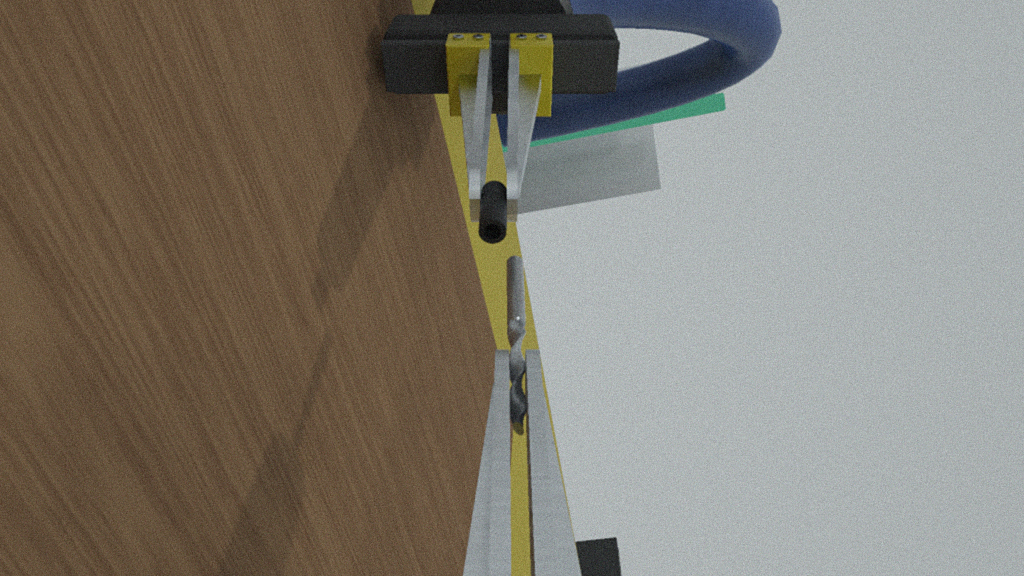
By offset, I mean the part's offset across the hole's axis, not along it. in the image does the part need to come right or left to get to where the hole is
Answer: left

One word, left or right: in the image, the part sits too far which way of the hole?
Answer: right

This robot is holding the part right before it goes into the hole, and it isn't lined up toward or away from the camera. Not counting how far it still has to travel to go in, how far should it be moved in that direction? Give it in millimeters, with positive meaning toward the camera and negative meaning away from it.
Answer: +9.0 mm

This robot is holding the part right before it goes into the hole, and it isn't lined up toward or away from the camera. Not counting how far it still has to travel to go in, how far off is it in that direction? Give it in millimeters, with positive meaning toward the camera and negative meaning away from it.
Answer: -9.0 mm

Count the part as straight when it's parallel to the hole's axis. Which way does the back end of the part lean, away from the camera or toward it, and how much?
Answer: Away from the camera, 2 degrees.

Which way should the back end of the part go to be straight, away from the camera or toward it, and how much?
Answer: Toward the camera, 2 degrees.

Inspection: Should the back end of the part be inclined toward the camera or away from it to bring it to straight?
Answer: The back end should be inclined 2° toward the camera.
